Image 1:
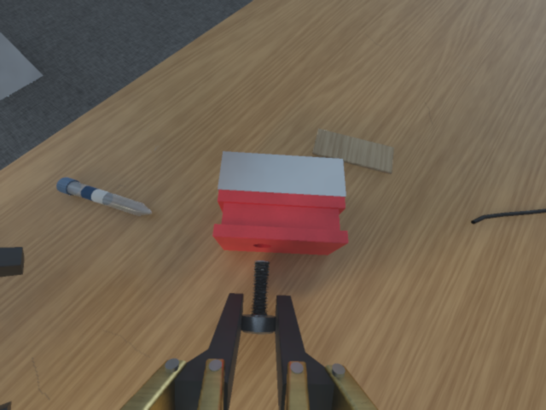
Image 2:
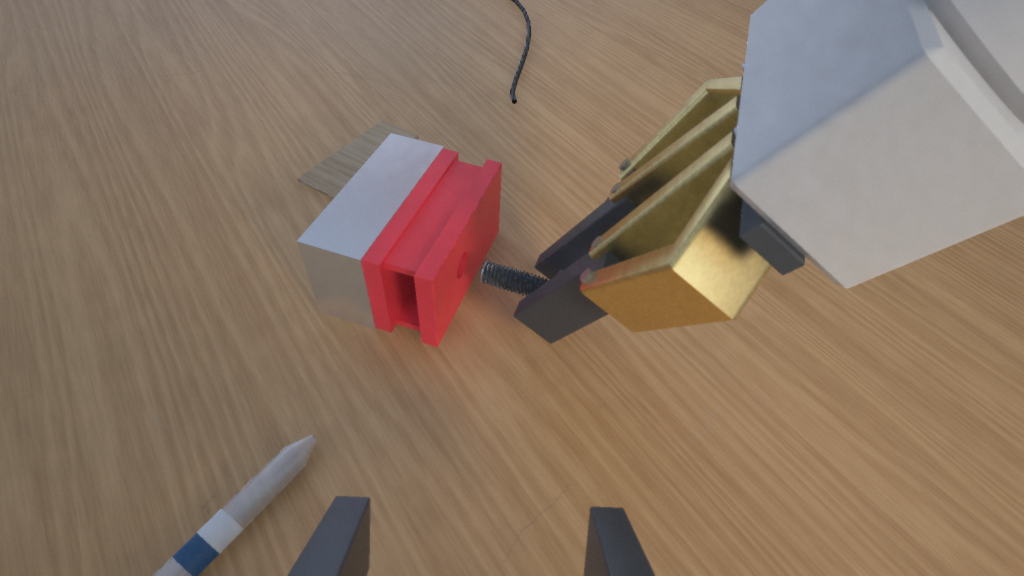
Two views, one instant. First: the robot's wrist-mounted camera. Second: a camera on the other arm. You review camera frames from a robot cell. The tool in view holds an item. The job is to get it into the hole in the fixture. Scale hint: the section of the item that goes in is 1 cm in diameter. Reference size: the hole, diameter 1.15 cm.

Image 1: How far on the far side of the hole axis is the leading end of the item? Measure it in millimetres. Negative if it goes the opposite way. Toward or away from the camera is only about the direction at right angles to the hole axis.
0.3
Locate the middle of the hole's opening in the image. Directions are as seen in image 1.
x=262, y=245
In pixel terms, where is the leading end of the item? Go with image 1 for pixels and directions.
x=262, y=261
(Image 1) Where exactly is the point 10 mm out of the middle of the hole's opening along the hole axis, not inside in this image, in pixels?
x=261, y=262
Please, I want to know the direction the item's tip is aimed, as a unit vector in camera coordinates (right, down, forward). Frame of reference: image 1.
[0.04, -0.93, 0.36]
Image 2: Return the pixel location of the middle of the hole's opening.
x=462, y=265
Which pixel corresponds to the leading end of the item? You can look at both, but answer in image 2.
x=484, y=271
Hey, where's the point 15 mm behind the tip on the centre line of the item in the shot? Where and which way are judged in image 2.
x=519, y=281
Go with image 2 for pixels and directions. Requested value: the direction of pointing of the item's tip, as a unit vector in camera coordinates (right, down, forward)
[-0.94, -0.28, 0.17]
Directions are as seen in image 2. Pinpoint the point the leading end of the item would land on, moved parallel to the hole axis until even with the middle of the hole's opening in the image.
x=462, y=265
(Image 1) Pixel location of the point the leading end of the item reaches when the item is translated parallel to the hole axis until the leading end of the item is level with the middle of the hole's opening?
x=262, y=246
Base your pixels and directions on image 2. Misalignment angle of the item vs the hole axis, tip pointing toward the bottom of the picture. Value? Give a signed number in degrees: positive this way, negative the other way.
-0.4
